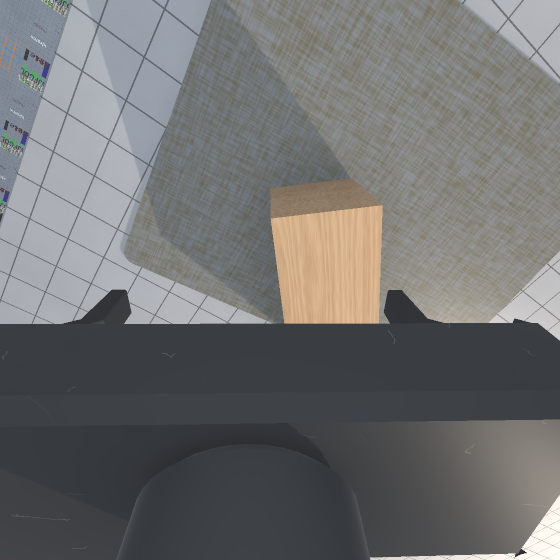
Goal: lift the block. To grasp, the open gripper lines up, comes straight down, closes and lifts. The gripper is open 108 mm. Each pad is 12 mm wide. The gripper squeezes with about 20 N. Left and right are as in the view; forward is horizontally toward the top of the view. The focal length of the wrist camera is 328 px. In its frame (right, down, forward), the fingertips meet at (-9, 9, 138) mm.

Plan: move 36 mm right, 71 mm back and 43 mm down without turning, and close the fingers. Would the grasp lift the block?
Yes

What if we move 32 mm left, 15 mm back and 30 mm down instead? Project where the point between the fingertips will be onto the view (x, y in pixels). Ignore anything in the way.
(200, 297)

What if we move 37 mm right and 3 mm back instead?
(345, 306)

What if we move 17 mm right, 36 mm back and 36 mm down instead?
(292, 321)

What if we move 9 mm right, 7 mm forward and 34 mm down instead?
(278, 255)
